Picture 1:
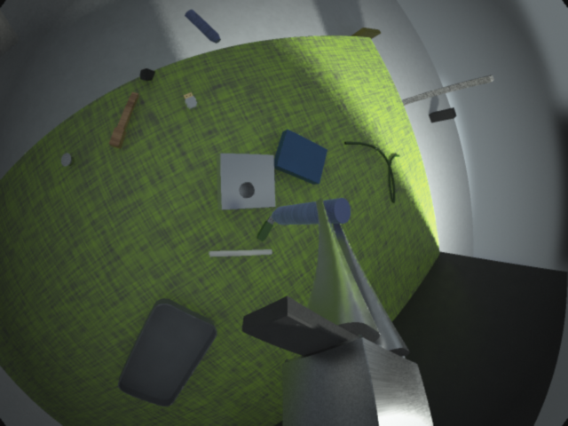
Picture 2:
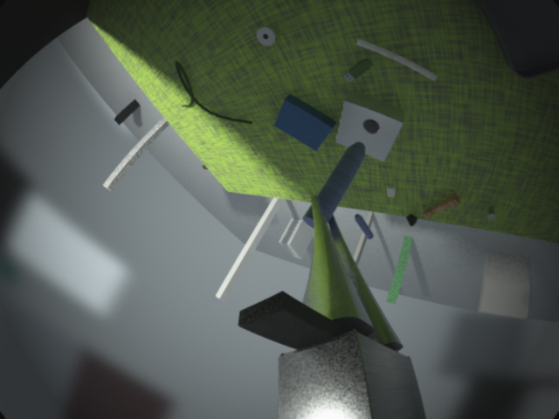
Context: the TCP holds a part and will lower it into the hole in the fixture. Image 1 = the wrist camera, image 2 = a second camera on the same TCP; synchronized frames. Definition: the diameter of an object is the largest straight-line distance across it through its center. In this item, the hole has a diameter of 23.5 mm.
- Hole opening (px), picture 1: (247,190)
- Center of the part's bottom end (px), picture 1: (276,216)
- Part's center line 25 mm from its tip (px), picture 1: (288,215)
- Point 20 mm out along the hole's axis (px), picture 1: (251,189)
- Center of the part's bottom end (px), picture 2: (360,146)
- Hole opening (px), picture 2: (371,126)
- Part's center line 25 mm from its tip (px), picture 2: (350,162)
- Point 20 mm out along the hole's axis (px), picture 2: (368,134)

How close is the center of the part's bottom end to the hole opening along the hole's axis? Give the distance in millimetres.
Hard to tell from this far: about 83 to 117 mm. A closer look would settle it.
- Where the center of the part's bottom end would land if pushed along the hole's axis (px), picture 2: (373,106)
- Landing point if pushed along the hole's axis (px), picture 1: (251,212)

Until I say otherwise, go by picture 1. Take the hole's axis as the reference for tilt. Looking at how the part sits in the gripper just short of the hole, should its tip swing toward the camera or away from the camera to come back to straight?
Its tip should swing 7.1° away from the camera.

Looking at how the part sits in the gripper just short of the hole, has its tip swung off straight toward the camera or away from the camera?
Its tip has swung 7.1° toward the camera.

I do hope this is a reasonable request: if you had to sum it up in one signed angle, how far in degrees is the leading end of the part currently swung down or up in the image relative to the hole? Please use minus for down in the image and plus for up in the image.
-5.9°

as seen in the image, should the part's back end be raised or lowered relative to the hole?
it should be lowered.

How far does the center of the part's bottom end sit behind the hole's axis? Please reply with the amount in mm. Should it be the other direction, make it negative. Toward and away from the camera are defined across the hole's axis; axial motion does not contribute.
+7.0

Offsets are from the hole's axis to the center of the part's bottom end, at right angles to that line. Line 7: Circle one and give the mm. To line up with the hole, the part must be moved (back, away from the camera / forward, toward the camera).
Forward, toward the camera, 7.0 mm

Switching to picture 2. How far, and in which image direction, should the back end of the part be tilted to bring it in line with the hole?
7.4° to the right

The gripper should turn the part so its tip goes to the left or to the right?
So the tip goes to the left.
